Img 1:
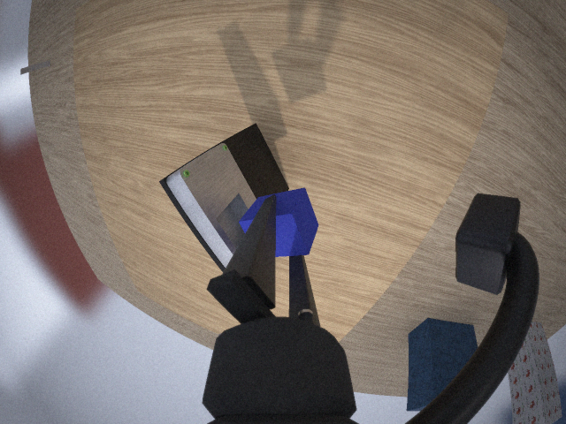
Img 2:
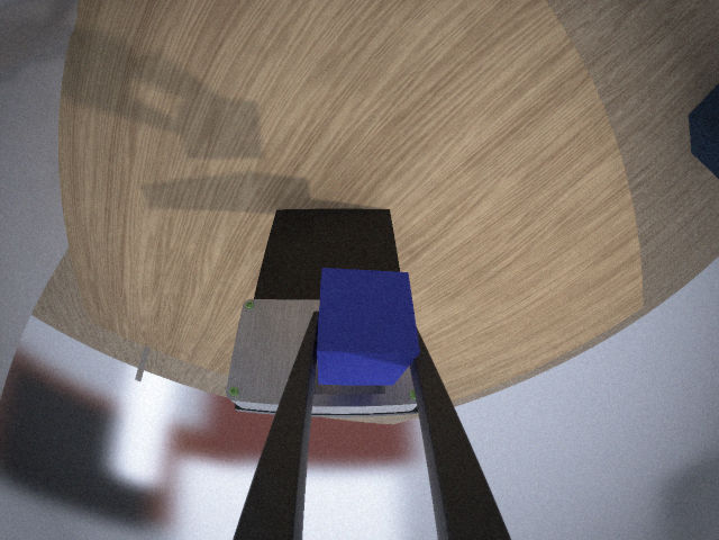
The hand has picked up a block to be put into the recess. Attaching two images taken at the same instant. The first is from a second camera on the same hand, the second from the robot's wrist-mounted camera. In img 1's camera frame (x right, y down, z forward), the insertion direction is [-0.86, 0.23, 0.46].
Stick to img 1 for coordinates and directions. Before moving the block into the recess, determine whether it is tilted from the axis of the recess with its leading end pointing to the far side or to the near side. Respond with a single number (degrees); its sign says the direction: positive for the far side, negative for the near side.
0
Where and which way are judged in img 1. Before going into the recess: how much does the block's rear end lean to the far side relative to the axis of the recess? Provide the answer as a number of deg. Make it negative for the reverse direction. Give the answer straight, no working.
0
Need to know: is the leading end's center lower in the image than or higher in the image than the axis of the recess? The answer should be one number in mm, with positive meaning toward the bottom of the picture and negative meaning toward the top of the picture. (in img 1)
5.8
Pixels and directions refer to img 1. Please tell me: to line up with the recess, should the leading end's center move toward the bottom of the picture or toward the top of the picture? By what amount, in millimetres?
5.8 mm up
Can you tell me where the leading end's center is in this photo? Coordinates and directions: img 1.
(258, 226)
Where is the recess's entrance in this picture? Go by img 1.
(240, 224)
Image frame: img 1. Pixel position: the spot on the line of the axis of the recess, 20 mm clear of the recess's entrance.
(258, 219)
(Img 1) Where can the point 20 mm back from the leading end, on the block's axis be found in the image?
(278, 224)
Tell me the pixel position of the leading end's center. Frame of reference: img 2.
(355, 351)
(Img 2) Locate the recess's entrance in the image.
(346, 359)
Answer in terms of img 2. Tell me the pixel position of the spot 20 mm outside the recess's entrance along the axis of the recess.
(346, 344)
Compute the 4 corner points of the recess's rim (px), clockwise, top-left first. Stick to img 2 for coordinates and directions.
(311, 327), (380, 326), (385, 393), (307, 394)
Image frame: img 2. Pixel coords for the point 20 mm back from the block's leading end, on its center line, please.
(360, 335)
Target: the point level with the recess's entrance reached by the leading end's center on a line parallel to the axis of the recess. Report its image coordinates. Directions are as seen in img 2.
(354, 363)
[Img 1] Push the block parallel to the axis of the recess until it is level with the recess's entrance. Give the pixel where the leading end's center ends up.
(241, 230)
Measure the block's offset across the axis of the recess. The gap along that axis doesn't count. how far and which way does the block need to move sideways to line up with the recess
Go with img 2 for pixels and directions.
5.1 mm left
